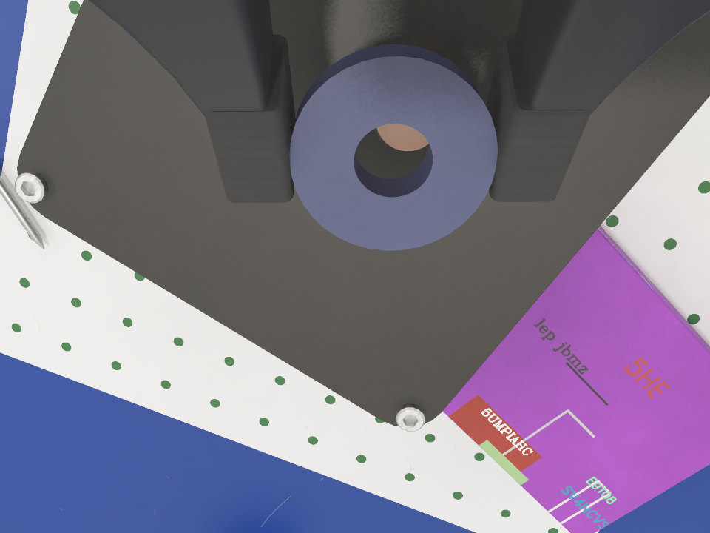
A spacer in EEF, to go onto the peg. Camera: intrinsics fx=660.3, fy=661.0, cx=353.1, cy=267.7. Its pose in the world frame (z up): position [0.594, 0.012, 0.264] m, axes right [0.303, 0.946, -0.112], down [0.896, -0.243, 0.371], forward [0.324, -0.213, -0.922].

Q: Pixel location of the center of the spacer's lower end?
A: (391, 144)
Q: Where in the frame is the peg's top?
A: (408, 118)
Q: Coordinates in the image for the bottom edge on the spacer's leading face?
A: (388, 230)
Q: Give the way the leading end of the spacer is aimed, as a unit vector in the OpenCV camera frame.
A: [0.00, -0.54, 0.84]
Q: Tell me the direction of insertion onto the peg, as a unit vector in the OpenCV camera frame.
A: [0.11, -0.37, 0.92]
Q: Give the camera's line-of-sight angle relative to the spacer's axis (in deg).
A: 22
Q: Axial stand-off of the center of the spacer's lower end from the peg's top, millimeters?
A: Unclear from nearly end-on: about 0 to 9 mm. A look from the side would settle it.
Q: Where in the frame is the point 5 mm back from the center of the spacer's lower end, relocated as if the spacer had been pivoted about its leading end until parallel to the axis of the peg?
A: (389, 150)
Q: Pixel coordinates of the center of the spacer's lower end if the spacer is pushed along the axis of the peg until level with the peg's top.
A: (392, 140)
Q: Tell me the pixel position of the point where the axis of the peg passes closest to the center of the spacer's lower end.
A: (407, 122)
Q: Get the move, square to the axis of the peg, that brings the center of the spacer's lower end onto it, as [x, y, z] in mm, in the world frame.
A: [-2.7, 3.5, 0.0]
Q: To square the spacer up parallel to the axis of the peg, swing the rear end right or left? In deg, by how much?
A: 6° left
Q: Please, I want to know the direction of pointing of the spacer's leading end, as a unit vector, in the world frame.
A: [-0.21, -0.05, -0.98]
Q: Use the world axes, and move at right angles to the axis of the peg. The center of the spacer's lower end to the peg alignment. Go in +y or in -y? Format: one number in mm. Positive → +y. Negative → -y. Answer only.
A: 3.5
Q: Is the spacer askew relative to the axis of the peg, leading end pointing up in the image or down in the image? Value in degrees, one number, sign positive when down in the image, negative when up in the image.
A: -11
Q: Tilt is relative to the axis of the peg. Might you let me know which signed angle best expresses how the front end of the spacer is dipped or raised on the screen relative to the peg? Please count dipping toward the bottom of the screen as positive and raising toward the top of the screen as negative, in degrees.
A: -11°
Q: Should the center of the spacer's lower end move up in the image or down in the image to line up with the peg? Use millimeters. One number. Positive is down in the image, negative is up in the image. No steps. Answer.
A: -3.6
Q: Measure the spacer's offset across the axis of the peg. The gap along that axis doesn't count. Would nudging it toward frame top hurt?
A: No
